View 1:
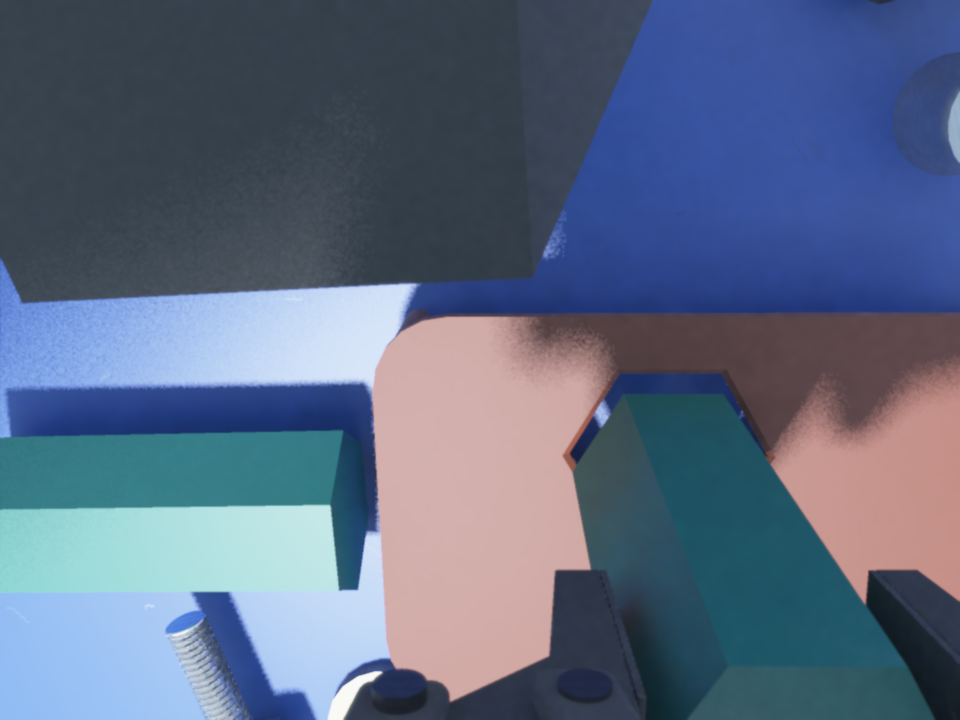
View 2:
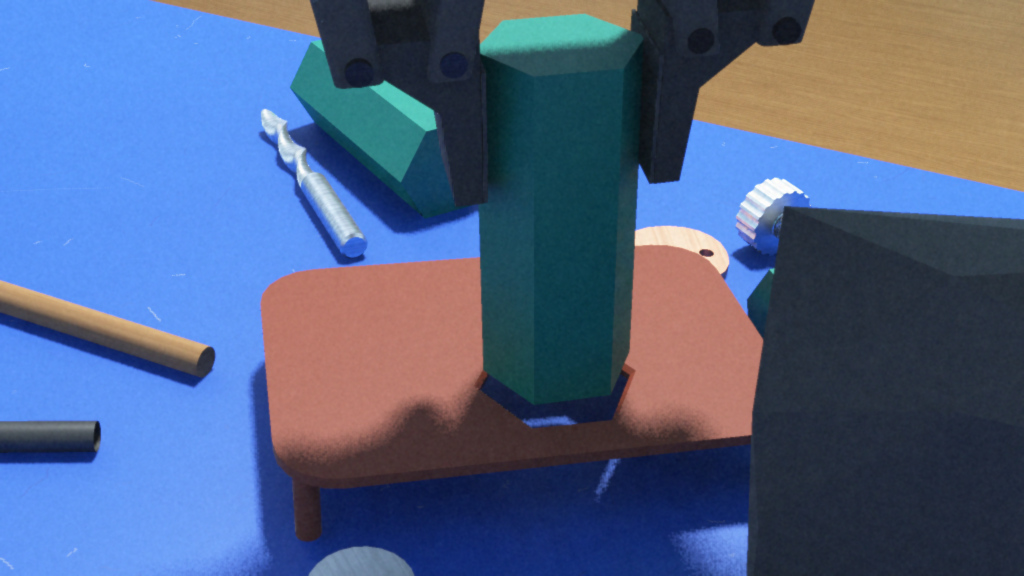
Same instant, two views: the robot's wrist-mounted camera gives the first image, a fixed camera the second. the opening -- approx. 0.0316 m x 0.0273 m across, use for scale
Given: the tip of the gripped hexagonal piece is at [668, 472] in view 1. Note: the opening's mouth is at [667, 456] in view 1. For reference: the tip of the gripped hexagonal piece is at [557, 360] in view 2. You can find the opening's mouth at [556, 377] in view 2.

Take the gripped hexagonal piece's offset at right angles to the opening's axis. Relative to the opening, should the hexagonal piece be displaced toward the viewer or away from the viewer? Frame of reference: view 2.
Toward the viewer
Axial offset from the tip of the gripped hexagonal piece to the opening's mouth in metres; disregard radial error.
0.0034 m
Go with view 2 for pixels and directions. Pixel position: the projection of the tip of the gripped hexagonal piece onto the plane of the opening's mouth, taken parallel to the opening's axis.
[555, 374]
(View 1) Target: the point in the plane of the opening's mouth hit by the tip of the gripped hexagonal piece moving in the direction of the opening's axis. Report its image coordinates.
[665, 463]
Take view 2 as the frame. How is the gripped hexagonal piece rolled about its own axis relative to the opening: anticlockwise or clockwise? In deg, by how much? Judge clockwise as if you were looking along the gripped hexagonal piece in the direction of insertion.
Clockwise, 0.9°
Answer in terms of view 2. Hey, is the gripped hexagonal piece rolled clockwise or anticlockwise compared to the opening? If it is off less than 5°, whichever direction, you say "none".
none
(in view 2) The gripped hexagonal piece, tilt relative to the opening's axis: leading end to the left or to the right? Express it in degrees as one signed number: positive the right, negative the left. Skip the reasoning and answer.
+3.5
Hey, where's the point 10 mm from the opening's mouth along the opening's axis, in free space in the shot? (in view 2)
[559, 337]
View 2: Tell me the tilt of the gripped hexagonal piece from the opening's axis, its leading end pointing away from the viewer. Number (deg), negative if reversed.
-0.4
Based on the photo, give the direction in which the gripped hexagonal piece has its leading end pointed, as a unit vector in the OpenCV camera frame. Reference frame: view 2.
[0.01, 0.84, 0.54]
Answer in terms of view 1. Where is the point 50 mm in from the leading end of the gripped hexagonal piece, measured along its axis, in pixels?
[751, 669]
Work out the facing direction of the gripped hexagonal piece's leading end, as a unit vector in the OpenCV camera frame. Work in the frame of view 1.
[0.01, -0.31, 0.95]
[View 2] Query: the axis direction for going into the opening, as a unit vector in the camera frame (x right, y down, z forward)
[-0.05, 0.83, 0.55]
